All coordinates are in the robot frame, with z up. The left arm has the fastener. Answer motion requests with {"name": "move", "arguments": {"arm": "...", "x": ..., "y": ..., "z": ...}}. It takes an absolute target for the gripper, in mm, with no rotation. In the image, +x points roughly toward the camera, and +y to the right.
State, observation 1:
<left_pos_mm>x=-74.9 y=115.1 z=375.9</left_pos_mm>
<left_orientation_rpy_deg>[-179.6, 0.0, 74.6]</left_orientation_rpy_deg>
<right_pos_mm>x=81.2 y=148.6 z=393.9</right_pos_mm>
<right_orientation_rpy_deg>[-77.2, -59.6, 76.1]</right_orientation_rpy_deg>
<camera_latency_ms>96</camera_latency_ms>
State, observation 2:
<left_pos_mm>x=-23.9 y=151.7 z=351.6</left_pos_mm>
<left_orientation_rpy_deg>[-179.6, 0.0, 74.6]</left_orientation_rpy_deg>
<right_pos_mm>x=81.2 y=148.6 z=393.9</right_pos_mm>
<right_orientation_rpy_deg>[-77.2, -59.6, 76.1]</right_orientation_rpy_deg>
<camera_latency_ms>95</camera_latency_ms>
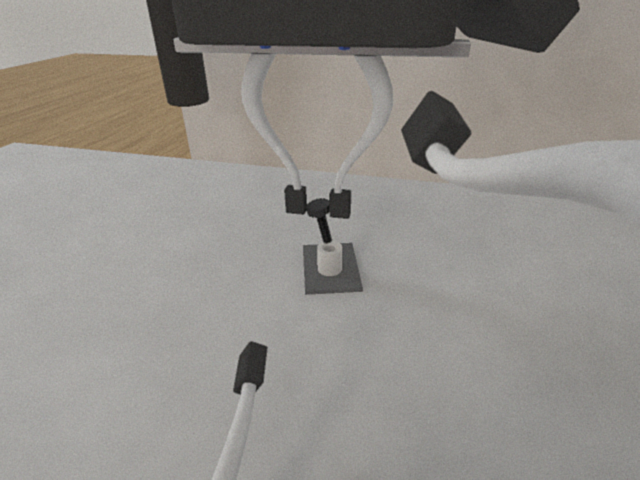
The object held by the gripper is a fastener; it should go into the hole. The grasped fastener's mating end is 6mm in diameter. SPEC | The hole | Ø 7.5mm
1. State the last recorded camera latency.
95 ms

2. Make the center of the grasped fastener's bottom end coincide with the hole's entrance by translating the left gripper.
{"name": "move", "arguments": {"arm": "left", "x": -21.8, "y": 152.8, "z": 348.5}}

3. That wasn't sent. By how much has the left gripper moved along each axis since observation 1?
x=51.0 y=36.6 z=-24.3
